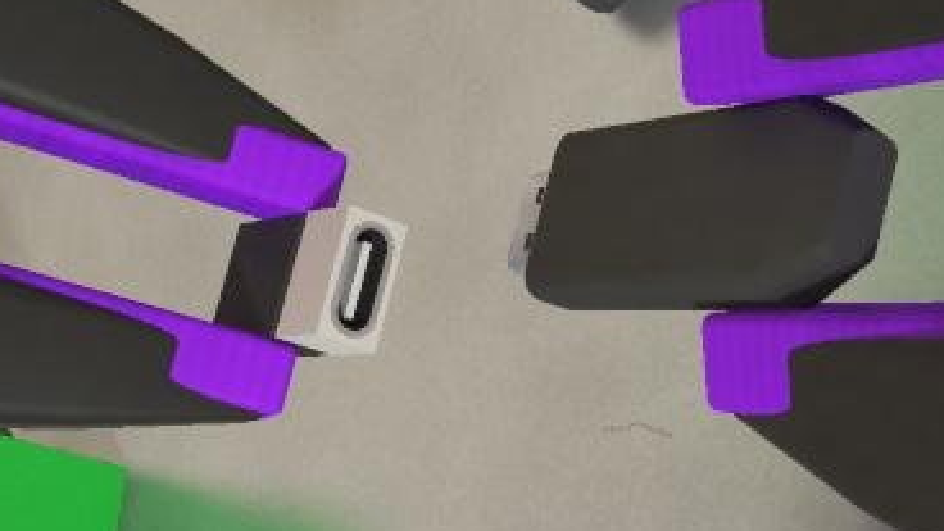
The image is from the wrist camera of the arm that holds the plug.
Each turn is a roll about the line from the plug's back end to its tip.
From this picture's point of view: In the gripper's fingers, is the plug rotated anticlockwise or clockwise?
clockwise
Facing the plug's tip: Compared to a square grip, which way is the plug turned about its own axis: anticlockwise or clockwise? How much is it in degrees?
anticlockwise, 21°
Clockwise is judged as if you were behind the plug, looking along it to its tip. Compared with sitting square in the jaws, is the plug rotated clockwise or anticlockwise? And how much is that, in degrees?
clockwise, 21°
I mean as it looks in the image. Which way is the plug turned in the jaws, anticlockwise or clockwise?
clockwise
